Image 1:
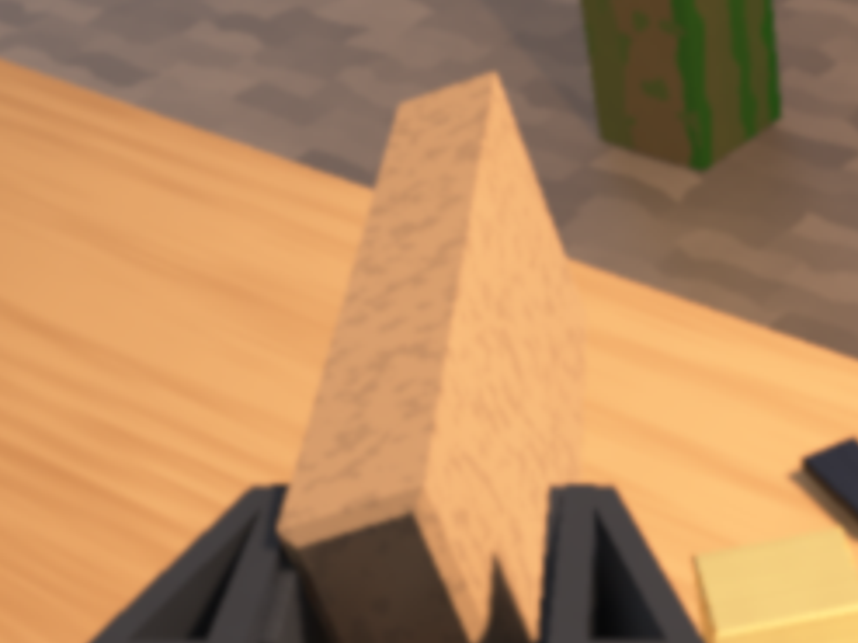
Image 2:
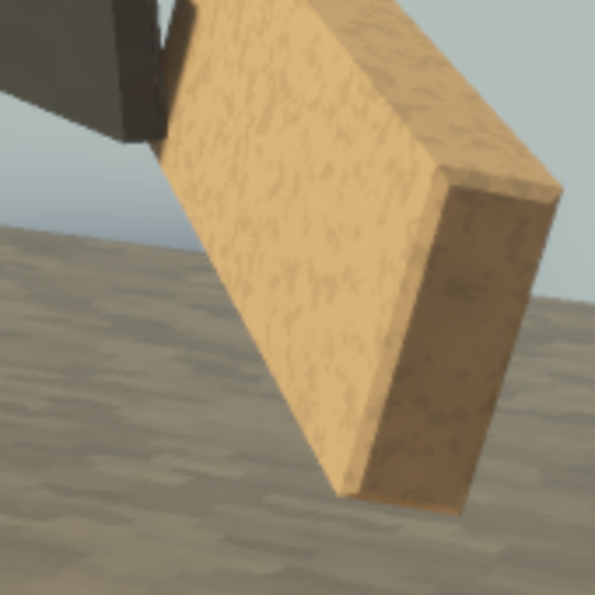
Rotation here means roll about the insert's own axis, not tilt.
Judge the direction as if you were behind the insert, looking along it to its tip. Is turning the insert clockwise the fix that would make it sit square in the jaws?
yes
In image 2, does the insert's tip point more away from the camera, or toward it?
toward
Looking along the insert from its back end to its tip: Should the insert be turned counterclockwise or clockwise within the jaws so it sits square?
clockwise
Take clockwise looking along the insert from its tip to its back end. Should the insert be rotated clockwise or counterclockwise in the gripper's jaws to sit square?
counterclockwise
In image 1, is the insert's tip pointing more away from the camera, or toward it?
away
